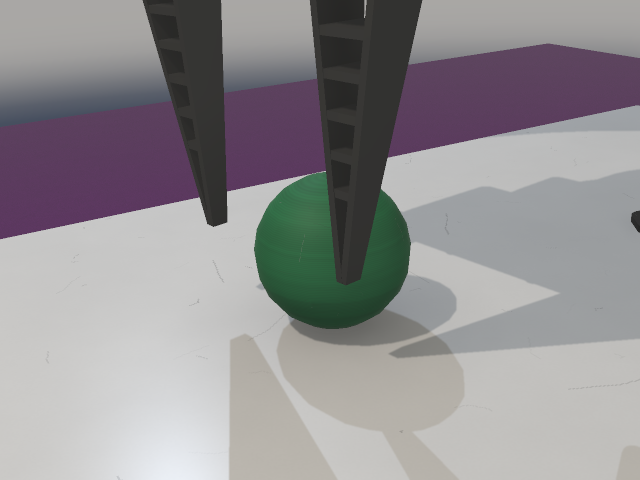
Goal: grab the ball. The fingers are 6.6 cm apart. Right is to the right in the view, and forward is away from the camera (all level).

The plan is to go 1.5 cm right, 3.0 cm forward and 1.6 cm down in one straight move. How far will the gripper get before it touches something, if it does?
About 0.7 cm
